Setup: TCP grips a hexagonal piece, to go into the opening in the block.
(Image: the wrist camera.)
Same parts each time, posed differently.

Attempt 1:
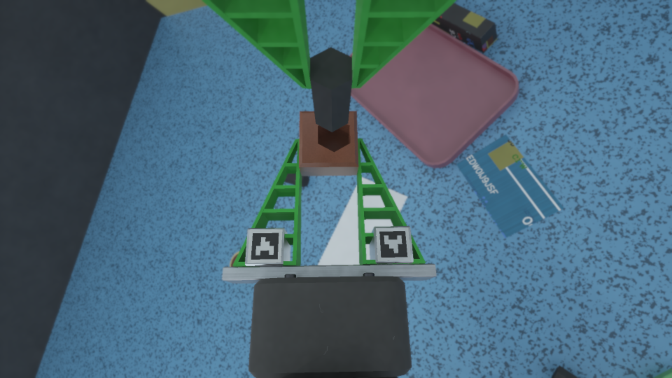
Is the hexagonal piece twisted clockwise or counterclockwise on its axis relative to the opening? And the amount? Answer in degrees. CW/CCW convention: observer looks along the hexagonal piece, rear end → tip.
0°
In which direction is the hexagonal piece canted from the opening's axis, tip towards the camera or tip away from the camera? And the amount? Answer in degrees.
0°
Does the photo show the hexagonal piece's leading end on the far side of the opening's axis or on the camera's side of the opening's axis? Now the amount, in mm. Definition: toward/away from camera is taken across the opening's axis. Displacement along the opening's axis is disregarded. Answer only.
0.5 mm to the camera's side
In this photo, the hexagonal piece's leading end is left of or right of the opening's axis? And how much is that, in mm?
0.9 mm left
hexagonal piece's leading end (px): (331, 114)
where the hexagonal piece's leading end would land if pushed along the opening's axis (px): (332, 135)
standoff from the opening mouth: 23.8 mm

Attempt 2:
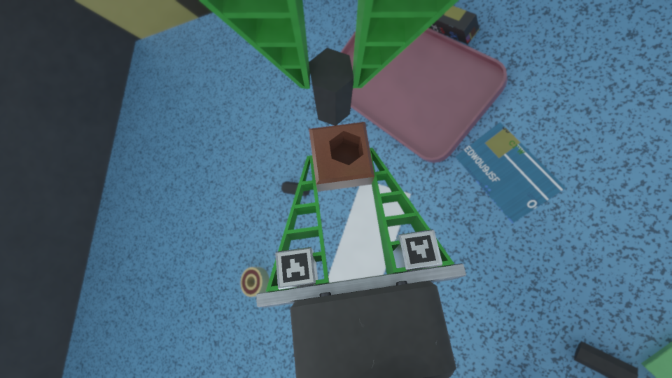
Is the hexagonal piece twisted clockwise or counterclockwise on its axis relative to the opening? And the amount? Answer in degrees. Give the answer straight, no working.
2° counterclockwise
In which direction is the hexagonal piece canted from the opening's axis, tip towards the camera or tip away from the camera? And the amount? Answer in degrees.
6° away
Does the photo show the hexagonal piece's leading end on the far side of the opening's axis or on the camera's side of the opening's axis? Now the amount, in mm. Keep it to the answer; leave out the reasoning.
8.2 mm to the far side
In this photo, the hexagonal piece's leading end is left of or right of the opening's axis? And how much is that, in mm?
7.4 mm left
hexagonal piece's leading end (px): (332, 108)
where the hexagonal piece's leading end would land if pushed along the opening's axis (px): (332, 132)
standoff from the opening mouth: 27.1 mm

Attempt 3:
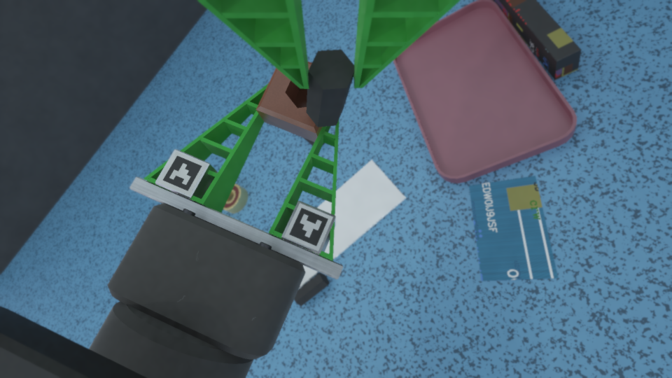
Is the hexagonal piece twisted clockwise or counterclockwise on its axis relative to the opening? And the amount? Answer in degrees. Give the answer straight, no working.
0°
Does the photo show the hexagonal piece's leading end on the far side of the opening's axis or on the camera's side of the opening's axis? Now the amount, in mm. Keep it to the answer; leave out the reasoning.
12.5 mm to the camera's side
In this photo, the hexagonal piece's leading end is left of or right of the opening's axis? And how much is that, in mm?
6.0 mm right
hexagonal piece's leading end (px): (324, 111)
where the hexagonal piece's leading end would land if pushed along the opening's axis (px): (325, 112)
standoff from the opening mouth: 1.3 mm

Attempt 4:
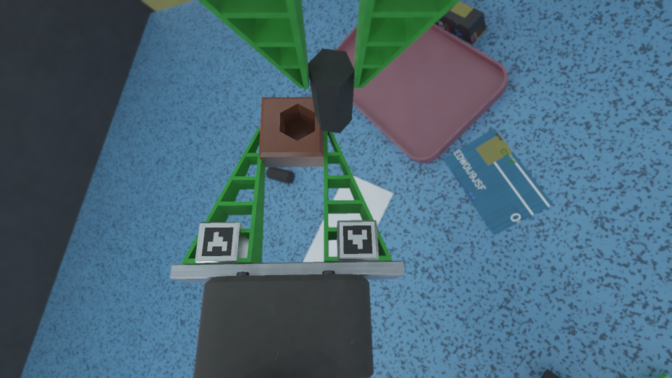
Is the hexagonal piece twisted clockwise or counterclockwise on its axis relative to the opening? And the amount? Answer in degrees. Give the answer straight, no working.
20° counterclockwise
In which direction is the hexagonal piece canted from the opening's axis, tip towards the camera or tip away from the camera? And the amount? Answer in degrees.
3° towards
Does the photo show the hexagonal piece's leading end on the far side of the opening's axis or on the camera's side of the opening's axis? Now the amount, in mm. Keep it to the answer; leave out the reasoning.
4.9 mm to the camera's side
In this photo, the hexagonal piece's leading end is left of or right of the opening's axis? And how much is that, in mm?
16.5 mm right
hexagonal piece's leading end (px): (333, 117)
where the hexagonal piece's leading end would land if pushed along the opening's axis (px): (333, 127)
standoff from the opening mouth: 10.9 mm

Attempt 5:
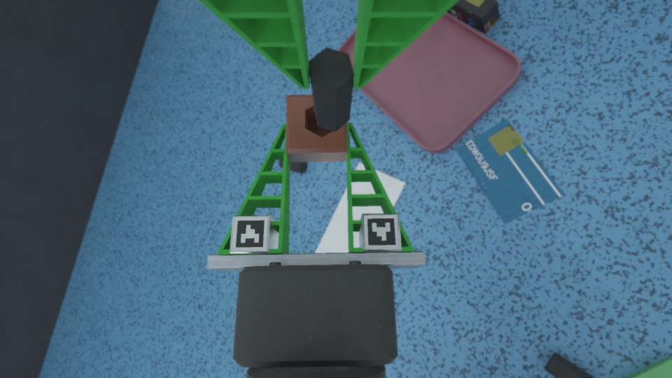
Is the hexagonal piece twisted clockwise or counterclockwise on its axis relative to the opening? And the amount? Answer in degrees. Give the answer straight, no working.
12° counterclockwise
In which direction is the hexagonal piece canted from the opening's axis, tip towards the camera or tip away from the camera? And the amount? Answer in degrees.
2° towards
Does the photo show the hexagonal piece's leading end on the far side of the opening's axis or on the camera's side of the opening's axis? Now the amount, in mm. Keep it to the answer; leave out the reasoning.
5.6 mm to the camera's side
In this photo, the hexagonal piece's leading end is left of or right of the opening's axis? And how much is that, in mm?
4.8 mm right
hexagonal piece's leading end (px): (331, 114)
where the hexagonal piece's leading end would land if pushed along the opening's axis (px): (332, 128)
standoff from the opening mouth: 16.9 mm
